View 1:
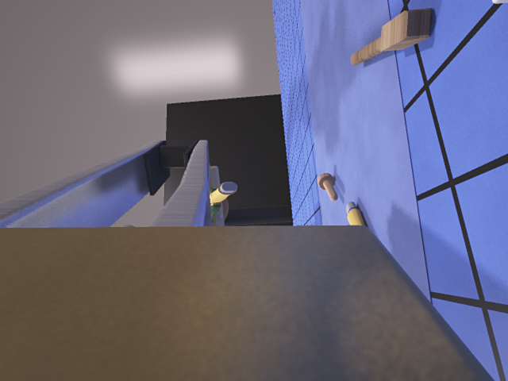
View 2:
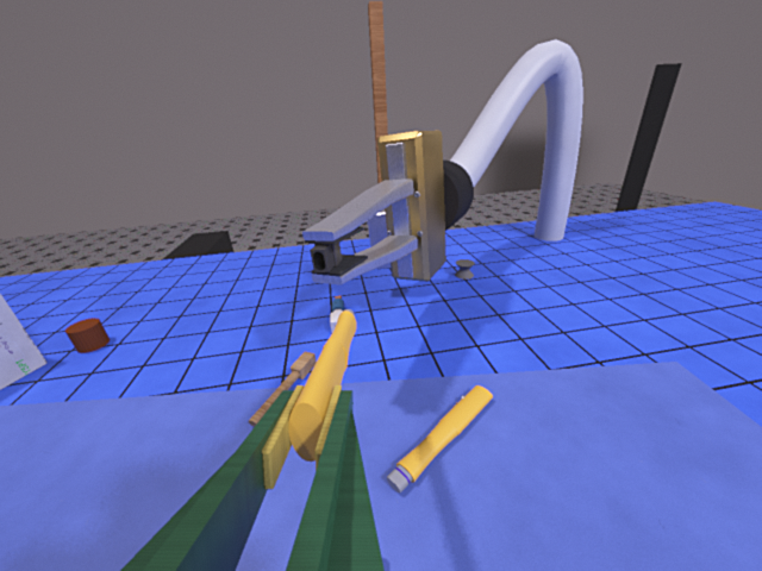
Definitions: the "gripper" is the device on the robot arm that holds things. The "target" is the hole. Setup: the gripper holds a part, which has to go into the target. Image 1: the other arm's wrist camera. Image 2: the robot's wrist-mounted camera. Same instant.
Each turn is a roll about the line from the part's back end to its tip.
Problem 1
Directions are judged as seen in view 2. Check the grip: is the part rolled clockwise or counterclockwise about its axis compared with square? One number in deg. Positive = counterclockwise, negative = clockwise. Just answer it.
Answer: +6

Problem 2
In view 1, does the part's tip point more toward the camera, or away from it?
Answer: Toward

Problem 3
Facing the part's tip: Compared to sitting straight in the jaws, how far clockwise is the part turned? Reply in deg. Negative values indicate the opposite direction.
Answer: +6
